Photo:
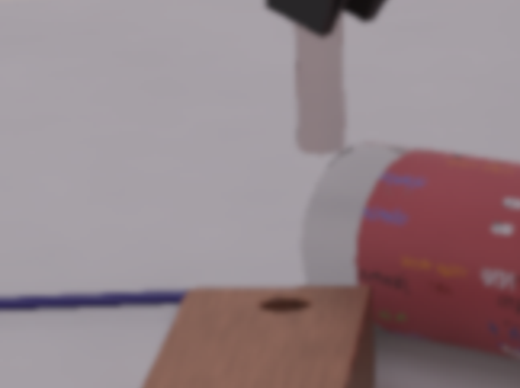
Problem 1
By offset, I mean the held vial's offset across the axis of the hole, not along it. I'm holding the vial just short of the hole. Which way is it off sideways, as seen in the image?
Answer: Right.

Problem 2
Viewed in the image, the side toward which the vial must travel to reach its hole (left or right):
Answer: Left

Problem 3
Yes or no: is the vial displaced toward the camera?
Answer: Yes
